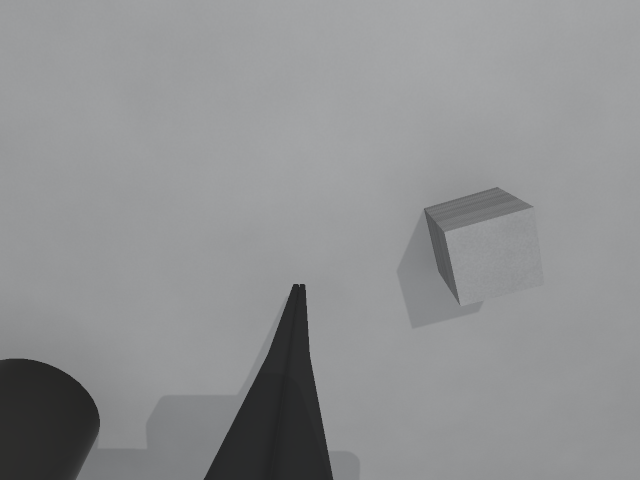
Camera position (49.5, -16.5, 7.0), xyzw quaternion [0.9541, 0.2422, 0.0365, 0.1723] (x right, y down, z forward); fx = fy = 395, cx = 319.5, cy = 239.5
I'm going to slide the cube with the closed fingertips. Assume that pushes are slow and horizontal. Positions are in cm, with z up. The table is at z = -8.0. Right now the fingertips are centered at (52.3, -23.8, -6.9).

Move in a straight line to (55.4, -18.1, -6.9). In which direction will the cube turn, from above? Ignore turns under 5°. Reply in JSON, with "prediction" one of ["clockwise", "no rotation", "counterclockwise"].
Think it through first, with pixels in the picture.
The push goes from (299, 302) to (448, 217).
In the picture, it goes mostly right.
The center of mass is at (479, 243). Projected to the push's height, it's at (476, 240).
The push's line passes above the center of mass.
Pushing right, above the center of mass, turns it clockwise.
Answer: {"prediction": "clockwise"}
